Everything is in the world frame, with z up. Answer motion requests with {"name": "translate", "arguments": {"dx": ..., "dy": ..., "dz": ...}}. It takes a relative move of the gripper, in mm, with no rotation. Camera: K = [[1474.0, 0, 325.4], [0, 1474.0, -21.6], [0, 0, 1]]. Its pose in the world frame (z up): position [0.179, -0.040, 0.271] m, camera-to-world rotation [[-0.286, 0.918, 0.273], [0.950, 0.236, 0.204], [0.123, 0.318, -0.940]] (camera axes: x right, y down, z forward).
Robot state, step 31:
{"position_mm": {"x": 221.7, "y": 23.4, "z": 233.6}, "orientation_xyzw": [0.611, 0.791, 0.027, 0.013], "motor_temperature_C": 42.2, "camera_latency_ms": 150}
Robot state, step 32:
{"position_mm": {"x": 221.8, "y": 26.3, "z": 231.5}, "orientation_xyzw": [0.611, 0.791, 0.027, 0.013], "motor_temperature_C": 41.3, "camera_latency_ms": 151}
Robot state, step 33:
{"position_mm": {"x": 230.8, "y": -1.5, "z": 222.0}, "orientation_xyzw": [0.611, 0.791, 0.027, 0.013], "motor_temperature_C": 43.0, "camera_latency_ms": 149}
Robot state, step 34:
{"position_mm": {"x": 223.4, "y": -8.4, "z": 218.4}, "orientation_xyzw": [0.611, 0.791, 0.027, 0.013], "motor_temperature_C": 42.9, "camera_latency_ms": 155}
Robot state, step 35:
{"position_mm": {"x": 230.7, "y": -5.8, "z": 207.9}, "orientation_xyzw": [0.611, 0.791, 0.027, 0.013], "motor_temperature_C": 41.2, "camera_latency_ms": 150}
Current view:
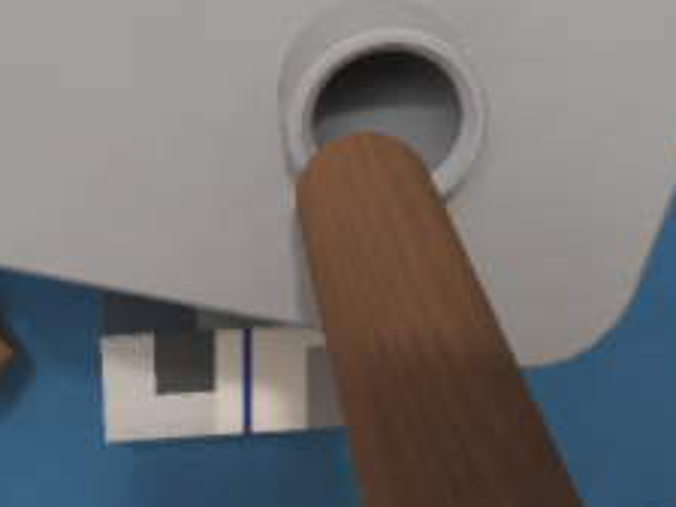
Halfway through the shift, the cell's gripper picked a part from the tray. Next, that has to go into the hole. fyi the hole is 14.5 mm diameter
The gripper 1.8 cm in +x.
{"name": "translate", "arguments": {"dx": 18.0, "dy": 0.0, "dz": 0.0}}
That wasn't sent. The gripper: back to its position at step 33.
{"name": "translate", "arguments": {"dx": 0.1, "dy": 4.3, "dz": 14.1}}
